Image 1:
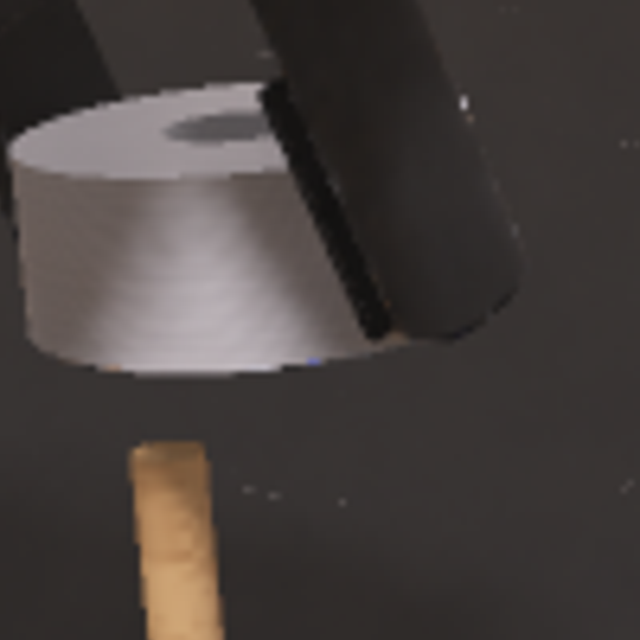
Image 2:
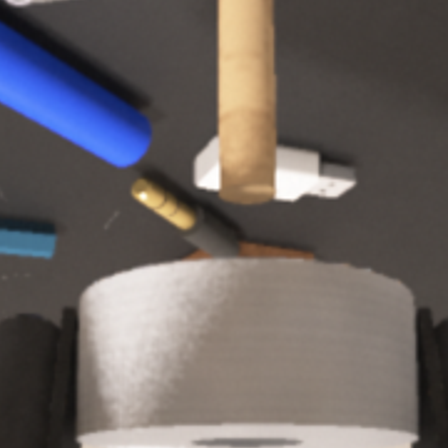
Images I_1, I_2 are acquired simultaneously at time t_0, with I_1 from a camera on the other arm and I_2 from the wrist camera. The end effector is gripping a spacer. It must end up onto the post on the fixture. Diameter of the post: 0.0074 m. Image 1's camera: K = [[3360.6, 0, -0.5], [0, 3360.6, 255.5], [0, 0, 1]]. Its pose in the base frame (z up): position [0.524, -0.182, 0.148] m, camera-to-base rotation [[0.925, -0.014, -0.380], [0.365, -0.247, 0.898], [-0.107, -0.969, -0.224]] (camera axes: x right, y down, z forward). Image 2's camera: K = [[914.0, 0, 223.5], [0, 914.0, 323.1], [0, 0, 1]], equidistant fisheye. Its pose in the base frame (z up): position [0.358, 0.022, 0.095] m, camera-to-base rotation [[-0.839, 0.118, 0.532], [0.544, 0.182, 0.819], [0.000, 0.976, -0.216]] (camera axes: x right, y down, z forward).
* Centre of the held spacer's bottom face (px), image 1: (254, 312)
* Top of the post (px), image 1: (167, 452)
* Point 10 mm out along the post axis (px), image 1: (157, 353)
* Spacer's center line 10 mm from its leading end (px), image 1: (245, 214)
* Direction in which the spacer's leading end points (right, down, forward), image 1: [0.11, 0.97, 0.22]
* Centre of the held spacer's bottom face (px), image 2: (246, 304)
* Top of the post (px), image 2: (247, 193)
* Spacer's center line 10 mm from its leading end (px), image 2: (247, 376)
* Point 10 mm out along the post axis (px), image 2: (248, 270)
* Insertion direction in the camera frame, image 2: [0.00, -0.98, 0.22]
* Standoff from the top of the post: 11.2 mm
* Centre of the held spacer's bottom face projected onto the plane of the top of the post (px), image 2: (246, 225)
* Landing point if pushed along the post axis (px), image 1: (264, 420)
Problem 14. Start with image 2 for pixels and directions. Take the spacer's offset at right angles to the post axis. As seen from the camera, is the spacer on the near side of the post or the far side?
far
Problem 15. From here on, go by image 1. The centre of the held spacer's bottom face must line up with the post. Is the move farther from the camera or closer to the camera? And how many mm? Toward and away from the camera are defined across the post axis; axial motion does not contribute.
7.7 mm closer
